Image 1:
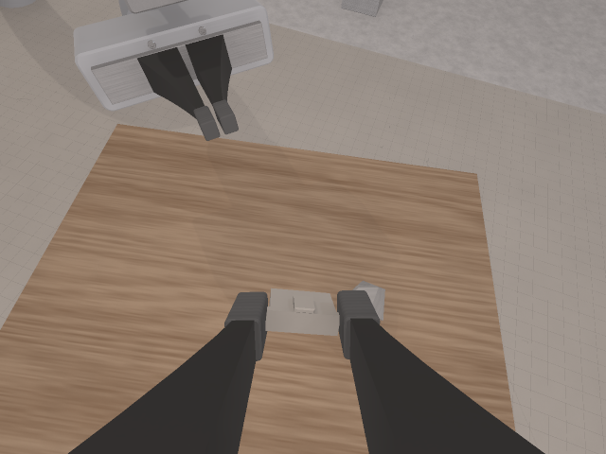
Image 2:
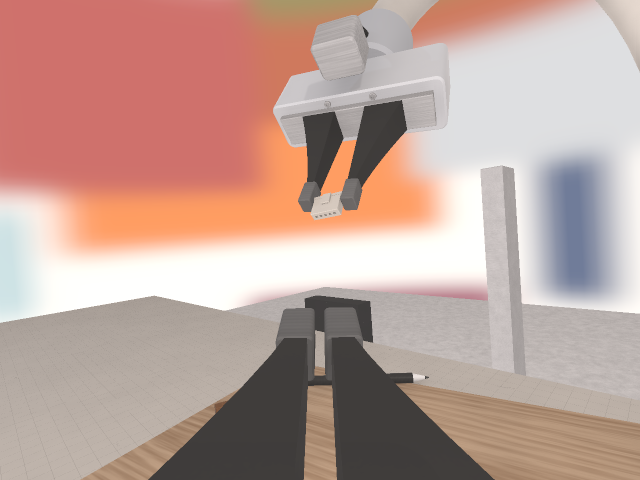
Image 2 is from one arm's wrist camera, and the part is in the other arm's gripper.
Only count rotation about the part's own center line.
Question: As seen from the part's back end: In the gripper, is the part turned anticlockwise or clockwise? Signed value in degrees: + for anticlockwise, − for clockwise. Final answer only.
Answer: -8
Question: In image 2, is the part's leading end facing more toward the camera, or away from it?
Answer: toward
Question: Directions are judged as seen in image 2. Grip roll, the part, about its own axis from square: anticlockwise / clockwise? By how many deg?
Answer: 8° anticlockwise
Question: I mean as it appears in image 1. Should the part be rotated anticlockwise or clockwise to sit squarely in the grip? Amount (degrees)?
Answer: 8° anticlockwise
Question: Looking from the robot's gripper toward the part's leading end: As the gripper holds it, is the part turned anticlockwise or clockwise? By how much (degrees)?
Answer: 8° clockwise
